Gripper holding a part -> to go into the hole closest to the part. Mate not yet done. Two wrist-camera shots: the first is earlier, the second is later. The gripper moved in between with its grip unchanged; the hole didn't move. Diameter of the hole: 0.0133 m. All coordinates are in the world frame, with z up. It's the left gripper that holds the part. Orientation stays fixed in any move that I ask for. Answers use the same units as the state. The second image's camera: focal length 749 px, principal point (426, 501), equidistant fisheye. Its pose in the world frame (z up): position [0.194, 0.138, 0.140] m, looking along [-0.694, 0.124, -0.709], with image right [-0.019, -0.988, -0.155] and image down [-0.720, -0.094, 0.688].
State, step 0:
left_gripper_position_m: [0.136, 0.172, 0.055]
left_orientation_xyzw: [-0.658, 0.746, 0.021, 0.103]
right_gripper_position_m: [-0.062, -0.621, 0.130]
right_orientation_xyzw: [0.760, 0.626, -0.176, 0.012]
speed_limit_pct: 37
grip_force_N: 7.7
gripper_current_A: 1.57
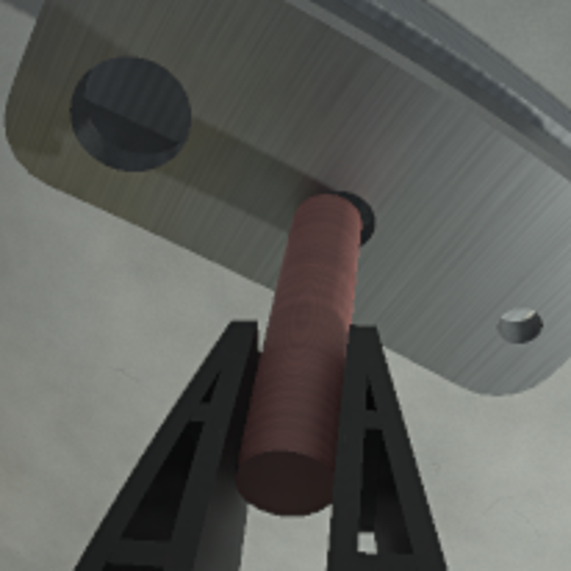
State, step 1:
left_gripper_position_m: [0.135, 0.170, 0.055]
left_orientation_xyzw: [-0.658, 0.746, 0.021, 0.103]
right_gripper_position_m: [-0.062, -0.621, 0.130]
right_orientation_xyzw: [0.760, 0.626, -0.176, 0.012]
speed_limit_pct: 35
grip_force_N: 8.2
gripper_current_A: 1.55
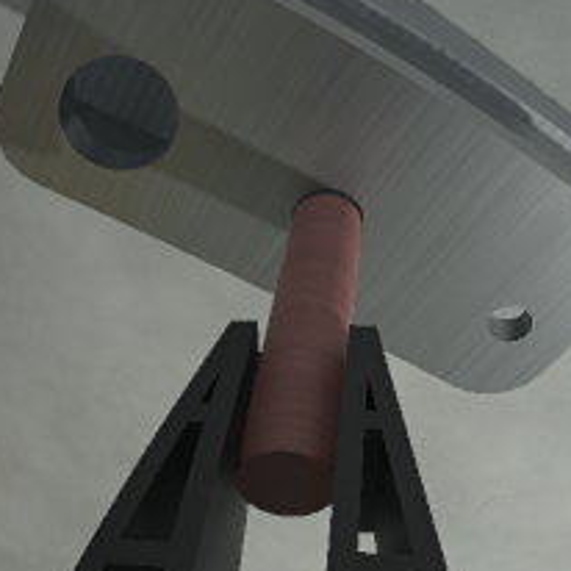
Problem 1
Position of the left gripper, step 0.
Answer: [0.136, 0.172, 0.055]

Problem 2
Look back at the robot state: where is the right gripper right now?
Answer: [-0.062, -0.621, 0.130]

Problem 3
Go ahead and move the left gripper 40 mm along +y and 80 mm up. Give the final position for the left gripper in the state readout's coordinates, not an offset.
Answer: [0.135, 0.210, 0.135]
